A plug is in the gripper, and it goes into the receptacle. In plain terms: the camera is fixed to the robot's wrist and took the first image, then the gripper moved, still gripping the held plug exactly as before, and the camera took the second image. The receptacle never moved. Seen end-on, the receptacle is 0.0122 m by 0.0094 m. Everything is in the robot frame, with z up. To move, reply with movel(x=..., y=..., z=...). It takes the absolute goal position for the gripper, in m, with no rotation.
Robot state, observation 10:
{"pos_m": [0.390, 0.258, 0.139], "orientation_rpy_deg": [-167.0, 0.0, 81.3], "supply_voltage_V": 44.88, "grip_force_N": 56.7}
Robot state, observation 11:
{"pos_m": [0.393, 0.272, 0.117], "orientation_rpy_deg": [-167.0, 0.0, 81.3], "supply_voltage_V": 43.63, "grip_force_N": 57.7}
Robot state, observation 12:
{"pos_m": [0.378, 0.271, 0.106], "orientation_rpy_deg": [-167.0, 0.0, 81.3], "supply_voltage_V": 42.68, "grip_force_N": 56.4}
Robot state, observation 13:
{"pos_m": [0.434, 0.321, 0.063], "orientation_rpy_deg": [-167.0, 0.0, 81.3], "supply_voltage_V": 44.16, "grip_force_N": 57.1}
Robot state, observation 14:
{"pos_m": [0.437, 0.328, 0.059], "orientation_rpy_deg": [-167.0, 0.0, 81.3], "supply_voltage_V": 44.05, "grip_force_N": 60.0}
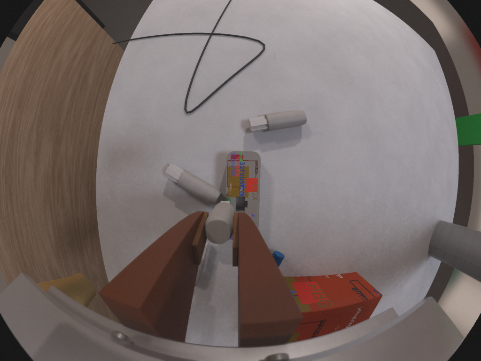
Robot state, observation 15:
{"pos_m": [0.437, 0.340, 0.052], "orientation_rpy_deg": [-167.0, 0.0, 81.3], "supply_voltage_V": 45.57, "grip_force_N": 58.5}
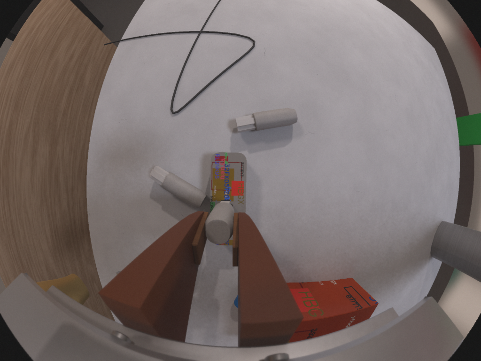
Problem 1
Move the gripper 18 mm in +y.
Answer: movel(x=0.437, y=0.358, z=0.052)

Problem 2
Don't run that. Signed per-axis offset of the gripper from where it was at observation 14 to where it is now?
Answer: [0.000, 0.012, -0.007]
